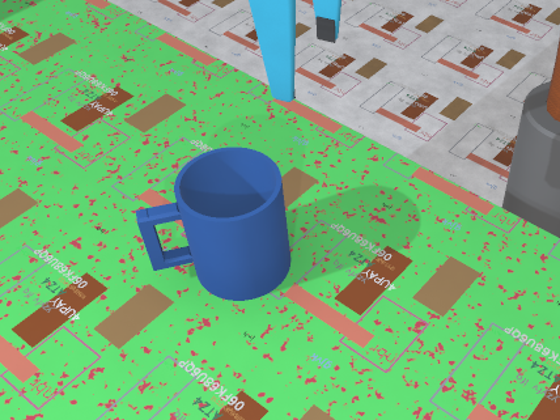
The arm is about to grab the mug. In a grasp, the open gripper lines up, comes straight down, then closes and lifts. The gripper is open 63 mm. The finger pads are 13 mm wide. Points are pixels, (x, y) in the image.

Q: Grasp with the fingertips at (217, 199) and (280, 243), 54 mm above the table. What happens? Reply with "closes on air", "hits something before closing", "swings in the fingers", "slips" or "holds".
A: holds
